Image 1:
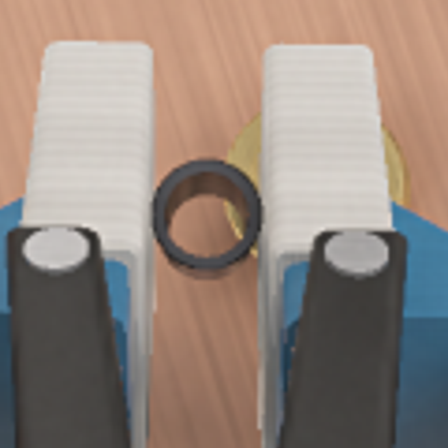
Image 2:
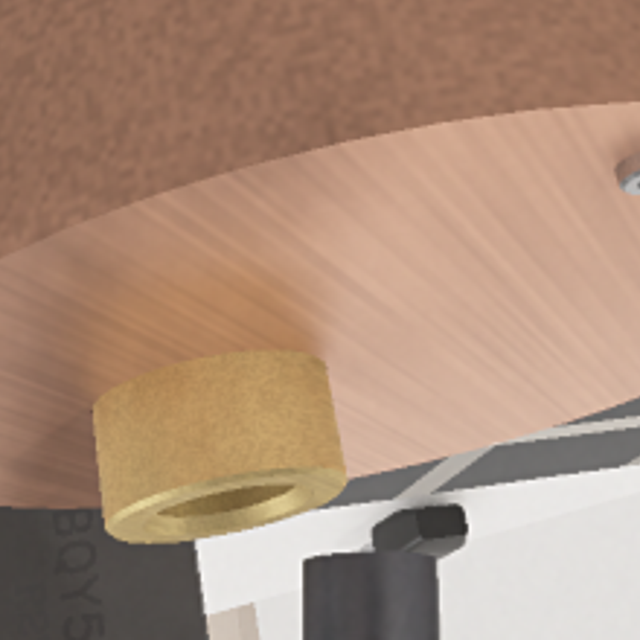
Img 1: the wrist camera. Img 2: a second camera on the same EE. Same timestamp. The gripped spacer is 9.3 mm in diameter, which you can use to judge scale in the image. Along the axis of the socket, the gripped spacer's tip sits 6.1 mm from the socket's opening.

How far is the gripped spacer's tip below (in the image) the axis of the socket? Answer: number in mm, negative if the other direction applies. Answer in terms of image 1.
4.7

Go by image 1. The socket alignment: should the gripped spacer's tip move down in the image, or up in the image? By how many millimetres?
4.7 mm up

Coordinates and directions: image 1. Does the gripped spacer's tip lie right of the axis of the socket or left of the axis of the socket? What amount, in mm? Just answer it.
9.3 mm left

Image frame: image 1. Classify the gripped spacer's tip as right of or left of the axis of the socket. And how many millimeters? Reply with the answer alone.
9.3 mm left

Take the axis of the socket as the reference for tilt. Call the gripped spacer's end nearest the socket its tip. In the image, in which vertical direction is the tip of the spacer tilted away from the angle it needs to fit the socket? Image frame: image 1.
Down

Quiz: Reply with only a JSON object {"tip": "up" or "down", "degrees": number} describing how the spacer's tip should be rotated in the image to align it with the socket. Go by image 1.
{"tip": "up", "degrees": 2}

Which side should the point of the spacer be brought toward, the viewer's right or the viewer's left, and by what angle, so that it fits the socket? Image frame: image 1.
The viewer's right, 11°

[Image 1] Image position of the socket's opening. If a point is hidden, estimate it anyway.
[311, 184]

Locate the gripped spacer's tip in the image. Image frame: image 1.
[206, 231]

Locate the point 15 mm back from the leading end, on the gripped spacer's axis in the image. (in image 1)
[206, 222]

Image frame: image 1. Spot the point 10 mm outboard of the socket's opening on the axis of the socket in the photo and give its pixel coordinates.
[297, 179]

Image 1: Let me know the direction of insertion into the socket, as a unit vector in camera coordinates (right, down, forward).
[0.20, 0.09, 0.98]

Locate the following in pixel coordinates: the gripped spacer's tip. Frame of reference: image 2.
[370, 560]

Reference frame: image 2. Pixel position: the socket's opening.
[228, 510]

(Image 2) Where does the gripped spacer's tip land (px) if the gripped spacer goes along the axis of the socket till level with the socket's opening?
[352, 468]

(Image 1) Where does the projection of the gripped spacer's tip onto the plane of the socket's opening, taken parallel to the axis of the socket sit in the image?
[218, 233]

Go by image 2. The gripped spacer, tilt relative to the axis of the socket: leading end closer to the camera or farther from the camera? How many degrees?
2° closer

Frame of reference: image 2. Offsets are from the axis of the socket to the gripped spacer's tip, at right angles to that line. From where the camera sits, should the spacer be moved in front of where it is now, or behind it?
behind

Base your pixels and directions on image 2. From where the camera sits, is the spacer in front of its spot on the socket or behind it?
in front
